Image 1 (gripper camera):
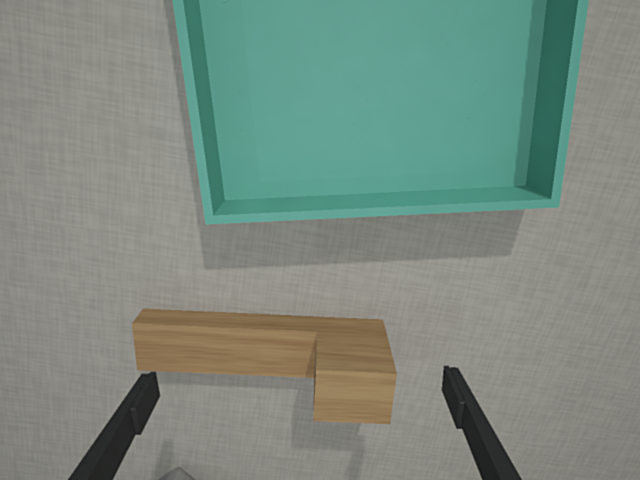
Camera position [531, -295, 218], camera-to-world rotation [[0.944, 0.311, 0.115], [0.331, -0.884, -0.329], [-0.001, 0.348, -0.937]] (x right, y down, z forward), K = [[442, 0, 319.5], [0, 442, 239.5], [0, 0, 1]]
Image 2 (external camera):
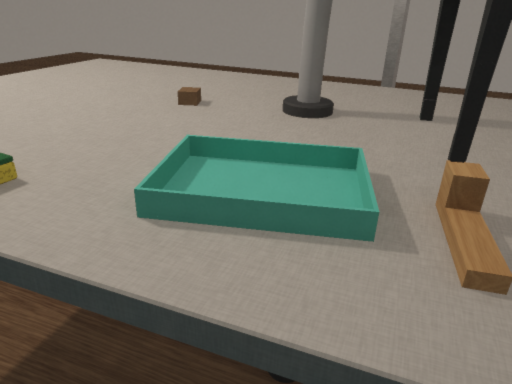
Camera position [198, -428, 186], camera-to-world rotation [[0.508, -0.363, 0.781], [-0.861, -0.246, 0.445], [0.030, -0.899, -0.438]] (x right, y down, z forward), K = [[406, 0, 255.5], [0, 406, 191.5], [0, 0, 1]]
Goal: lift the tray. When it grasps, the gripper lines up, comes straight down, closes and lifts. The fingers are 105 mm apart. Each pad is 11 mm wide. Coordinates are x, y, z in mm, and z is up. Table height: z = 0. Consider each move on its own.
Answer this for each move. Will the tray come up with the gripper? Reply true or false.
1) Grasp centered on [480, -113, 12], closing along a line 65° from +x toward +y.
false
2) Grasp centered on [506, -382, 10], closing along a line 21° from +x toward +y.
false
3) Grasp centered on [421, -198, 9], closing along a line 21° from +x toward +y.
true
